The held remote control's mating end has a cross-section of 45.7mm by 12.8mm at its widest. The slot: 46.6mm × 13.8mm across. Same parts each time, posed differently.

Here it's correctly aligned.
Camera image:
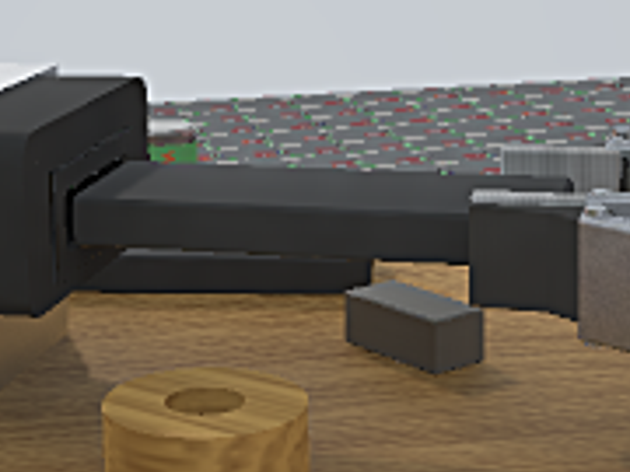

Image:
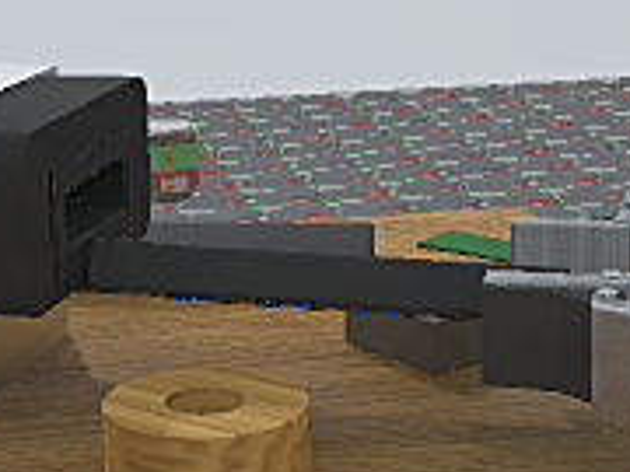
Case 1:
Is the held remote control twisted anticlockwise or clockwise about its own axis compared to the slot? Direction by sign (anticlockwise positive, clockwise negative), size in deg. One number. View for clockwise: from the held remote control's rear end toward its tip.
-19

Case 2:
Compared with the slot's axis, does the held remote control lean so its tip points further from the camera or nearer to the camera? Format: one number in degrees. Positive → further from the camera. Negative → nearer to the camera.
-1

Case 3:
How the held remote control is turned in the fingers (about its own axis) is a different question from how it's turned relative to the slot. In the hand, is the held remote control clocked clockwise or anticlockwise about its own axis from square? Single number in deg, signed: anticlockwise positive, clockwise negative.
-19

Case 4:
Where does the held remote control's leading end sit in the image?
(112,267)

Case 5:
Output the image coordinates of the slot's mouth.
(98,201)

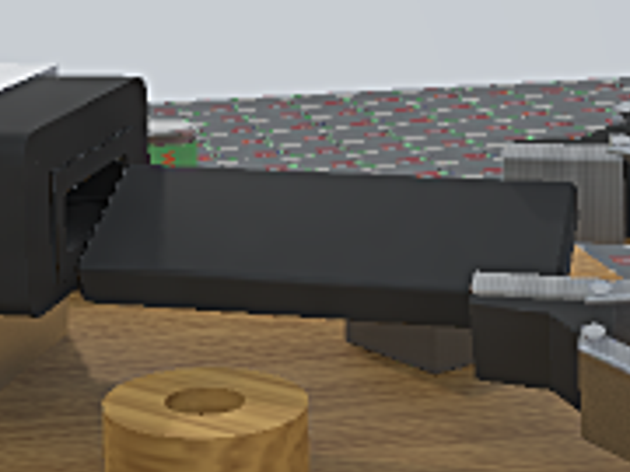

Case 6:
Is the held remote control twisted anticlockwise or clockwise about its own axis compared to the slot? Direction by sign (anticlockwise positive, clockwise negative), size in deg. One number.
24

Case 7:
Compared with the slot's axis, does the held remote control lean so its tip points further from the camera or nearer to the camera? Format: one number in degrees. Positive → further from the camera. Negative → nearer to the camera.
1

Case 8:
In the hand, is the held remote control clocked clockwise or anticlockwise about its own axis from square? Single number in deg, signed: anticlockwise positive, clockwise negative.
0

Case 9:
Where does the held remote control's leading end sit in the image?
(104,231)

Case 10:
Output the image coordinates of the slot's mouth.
(98,201)

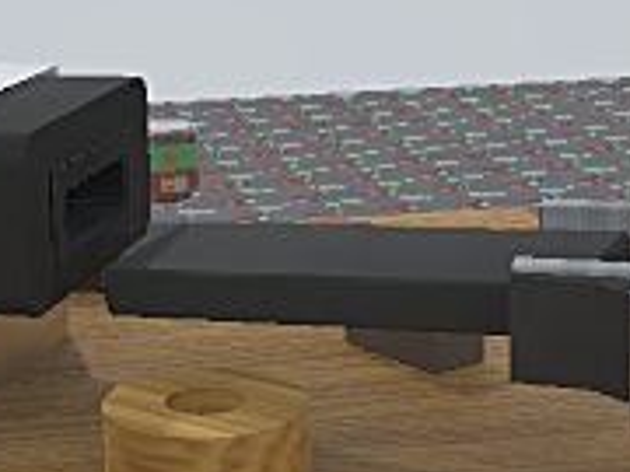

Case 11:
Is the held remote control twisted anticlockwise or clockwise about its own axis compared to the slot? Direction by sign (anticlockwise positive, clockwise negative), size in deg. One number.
1

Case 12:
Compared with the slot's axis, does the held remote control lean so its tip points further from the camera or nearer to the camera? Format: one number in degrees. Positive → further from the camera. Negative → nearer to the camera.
12

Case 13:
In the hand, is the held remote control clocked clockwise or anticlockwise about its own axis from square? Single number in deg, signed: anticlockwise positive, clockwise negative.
1

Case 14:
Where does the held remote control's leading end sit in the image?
(146,266)

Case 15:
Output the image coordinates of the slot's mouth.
(98,201)

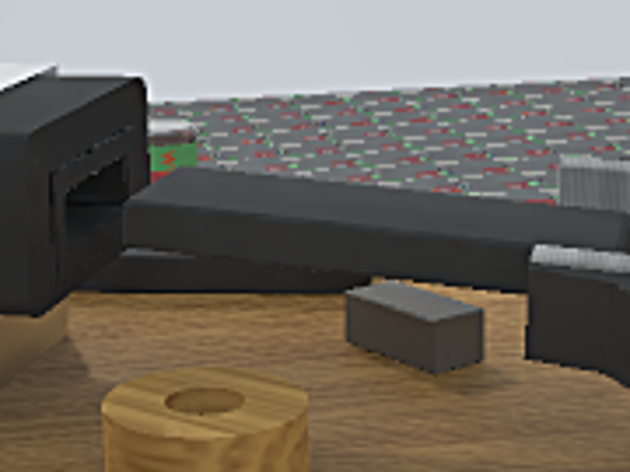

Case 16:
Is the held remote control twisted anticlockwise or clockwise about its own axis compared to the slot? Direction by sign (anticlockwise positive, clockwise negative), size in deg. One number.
-1

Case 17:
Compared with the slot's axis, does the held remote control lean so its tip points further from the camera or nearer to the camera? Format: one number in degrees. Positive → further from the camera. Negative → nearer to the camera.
0

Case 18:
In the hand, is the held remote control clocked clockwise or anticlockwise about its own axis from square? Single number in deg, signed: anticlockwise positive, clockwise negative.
-12

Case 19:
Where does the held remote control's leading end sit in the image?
(150,204)

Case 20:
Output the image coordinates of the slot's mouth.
(98,201)

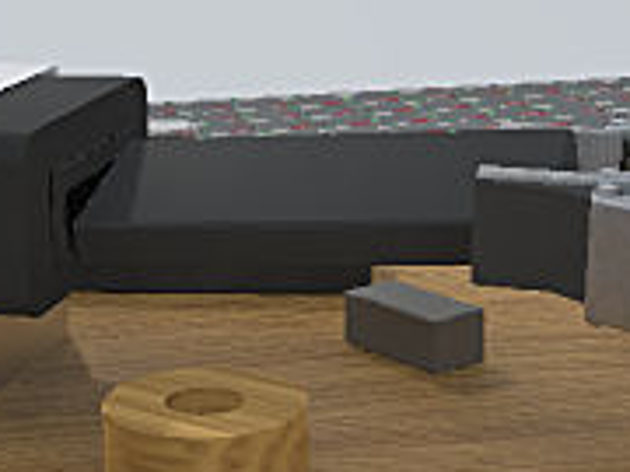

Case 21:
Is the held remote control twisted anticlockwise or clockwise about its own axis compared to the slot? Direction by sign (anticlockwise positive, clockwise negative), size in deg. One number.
18

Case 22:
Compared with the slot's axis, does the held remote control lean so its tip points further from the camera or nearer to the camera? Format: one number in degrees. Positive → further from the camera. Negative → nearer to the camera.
4

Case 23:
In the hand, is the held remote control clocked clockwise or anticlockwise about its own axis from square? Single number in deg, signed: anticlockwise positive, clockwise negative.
18

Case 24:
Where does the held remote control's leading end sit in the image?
(103,200)

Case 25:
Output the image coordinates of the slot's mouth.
(98,201)

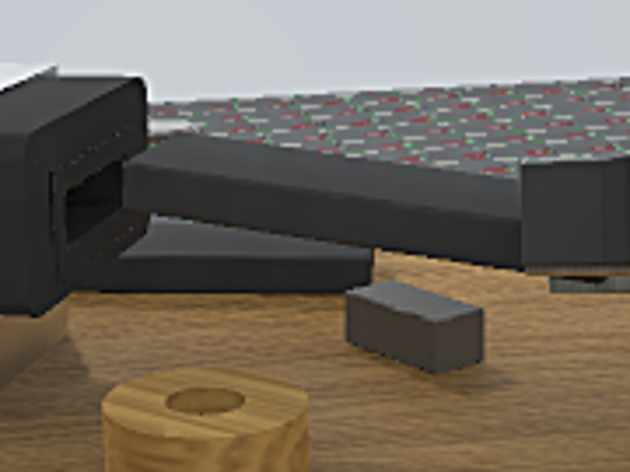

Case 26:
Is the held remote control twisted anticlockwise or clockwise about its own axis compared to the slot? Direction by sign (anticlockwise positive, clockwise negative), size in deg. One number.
-1

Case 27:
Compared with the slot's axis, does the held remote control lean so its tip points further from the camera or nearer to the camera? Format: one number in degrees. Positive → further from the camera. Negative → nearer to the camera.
-1

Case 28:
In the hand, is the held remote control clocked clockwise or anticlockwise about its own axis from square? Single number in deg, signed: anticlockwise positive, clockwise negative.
19

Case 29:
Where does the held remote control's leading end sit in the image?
(147,168)

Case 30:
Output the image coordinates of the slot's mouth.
(98,201)

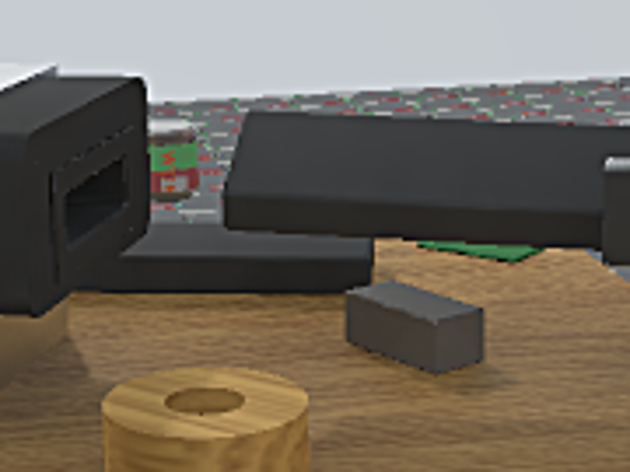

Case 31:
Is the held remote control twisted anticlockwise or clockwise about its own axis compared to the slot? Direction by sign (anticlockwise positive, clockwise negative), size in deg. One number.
19

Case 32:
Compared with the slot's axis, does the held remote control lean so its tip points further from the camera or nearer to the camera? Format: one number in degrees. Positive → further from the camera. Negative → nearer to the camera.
-7

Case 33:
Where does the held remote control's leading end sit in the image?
(234,168)

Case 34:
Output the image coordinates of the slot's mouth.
(98,201)
